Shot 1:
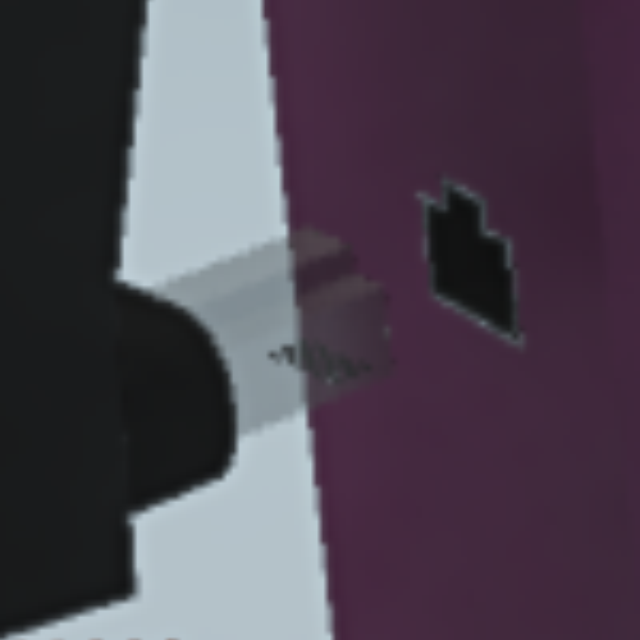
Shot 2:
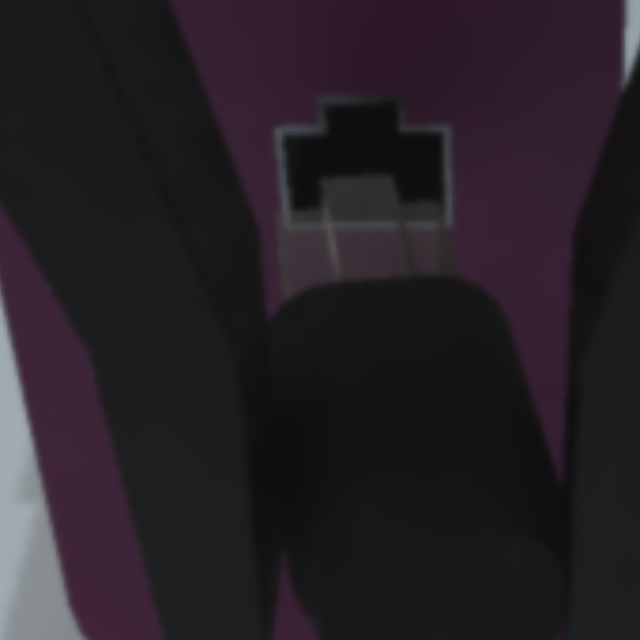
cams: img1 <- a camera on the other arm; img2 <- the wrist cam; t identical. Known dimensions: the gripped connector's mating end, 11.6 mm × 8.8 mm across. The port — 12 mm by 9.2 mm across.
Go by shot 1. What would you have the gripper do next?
Tilt the gripped connector's tail end 5° toward the top of the picture and 8° further from the camera, pivoting on its leading end. Then slide it straight in.
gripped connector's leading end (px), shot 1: (340, 307)
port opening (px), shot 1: (470, 269)
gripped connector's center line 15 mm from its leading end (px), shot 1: (167, 376)
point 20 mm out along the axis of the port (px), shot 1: (221, 342)
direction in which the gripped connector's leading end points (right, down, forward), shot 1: [0.80, -0.22, 0.56]
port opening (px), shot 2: (365, 177)
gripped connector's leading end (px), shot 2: (358, 248)
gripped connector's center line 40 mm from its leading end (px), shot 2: (439, 591)
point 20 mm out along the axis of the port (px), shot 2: (352, 316)
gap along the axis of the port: 10.6 mm
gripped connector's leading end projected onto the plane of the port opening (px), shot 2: (365, 178)
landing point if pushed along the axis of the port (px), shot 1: (470, 269)
